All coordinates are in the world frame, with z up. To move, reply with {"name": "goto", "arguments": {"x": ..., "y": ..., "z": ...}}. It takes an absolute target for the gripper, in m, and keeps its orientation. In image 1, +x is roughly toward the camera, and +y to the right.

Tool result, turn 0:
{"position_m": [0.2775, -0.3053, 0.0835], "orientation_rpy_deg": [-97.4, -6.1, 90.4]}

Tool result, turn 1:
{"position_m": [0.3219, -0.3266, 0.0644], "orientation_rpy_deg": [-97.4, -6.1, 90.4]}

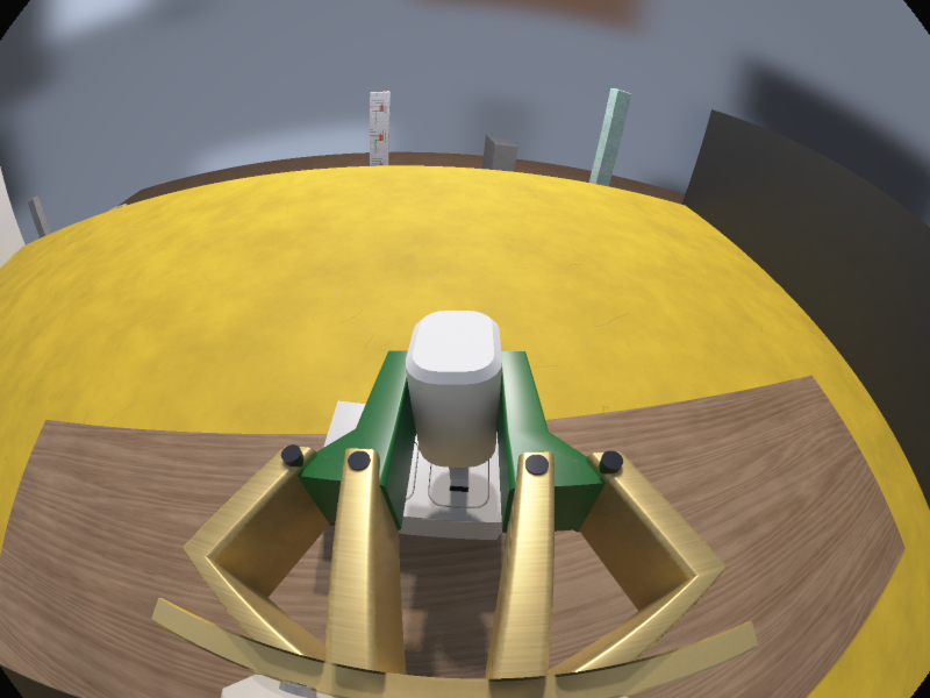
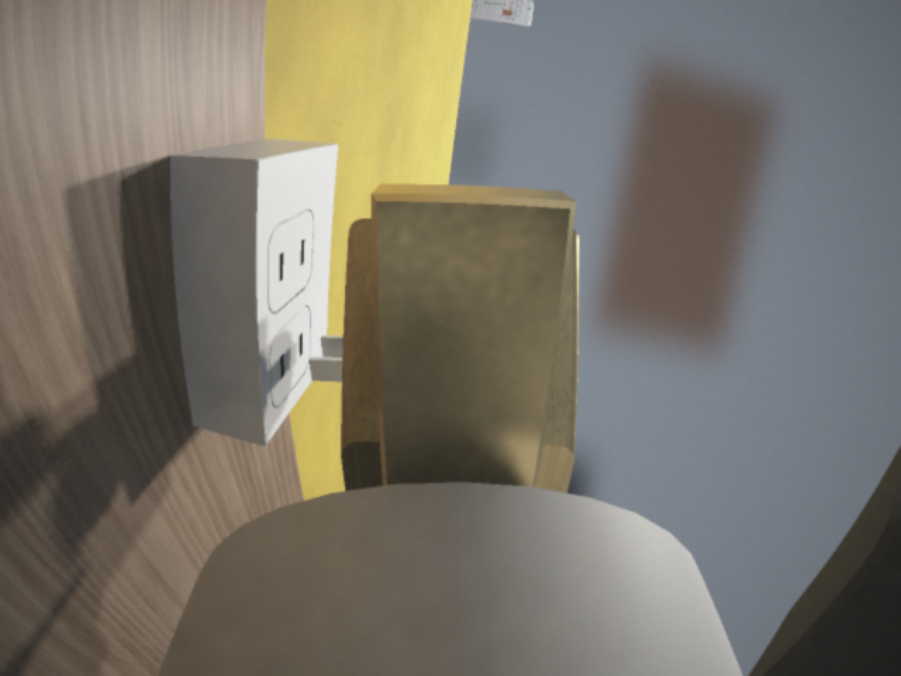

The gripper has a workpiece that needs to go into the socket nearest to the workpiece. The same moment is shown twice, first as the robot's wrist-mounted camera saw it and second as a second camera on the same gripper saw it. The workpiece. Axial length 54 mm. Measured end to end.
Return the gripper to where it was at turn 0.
{"name": "goto", "arguments": {"x": 0.2775, "y": -0.3053, "z": 0.0835}}
